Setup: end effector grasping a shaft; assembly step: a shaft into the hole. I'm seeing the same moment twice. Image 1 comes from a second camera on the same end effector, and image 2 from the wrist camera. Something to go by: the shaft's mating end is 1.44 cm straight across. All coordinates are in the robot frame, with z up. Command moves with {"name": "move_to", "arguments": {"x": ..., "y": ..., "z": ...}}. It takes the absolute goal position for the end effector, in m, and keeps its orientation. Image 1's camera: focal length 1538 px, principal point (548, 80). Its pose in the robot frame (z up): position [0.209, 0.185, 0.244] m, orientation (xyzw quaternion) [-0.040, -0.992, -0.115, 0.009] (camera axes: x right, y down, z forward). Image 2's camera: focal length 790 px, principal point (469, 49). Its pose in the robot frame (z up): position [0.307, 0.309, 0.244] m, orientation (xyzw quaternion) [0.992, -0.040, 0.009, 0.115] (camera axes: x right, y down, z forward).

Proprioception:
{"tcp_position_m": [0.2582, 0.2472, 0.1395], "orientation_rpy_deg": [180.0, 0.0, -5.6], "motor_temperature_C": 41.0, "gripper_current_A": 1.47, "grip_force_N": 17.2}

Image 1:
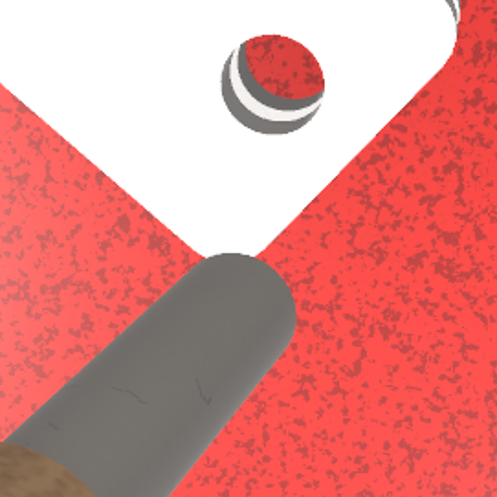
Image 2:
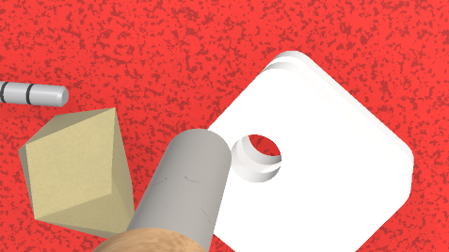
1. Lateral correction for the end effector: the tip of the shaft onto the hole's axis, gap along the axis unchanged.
{"name": "move_to", "arguments": {"x": 0.2585, "y": 0.2303, "z": 0.1395}}
